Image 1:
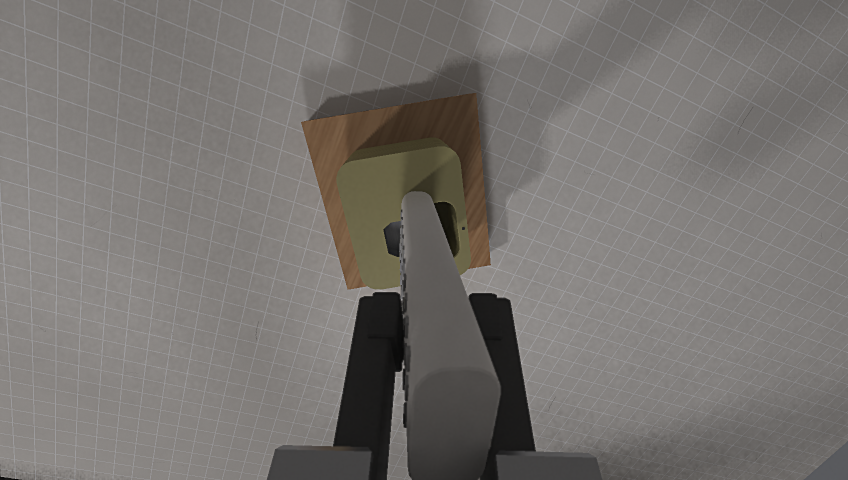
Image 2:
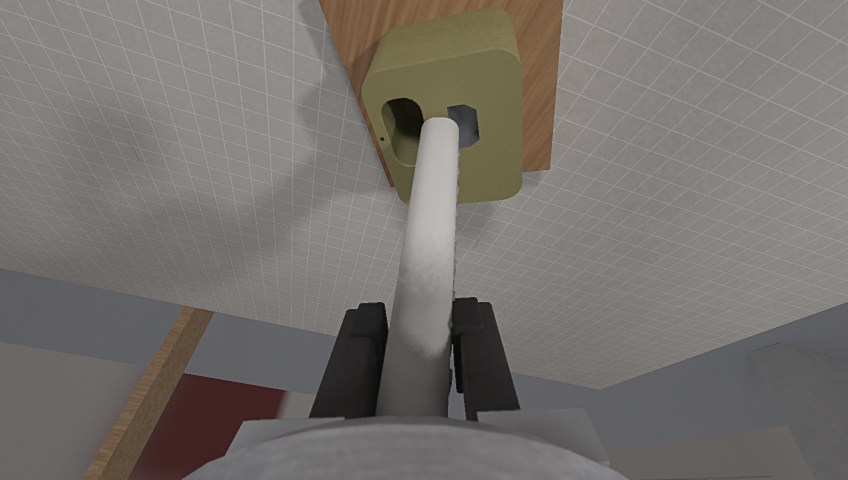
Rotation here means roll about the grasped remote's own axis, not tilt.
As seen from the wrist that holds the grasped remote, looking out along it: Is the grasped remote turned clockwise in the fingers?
yes

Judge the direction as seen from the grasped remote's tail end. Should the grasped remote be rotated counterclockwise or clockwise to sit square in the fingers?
counterclockwise

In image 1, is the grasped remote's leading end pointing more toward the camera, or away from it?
away

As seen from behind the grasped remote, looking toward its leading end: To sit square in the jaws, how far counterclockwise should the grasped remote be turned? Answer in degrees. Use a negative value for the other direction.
4
